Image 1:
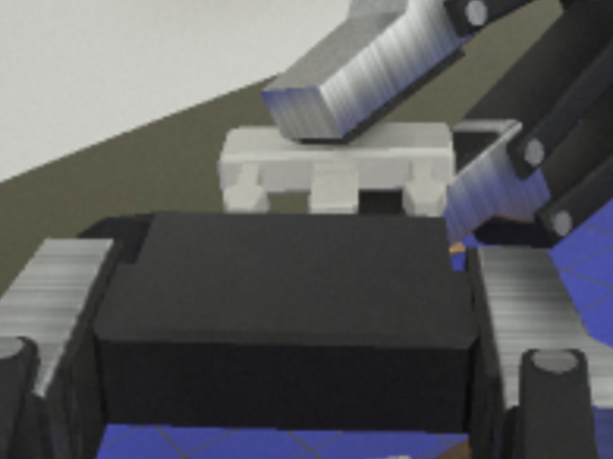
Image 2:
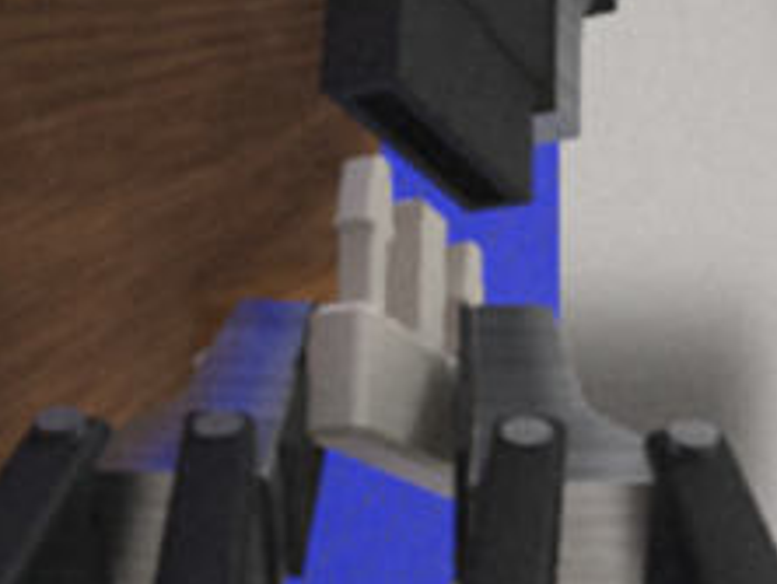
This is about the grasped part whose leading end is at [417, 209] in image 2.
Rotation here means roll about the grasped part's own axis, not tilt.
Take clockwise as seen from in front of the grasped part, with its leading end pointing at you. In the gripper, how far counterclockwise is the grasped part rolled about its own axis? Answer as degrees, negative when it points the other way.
-22

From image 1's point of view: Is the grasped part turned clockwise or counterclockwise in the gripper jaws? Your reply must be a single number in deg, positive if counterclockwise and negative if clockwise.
-22

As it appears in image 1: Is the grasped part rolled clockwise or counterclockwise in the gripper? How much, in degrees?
Clockwise, 22°
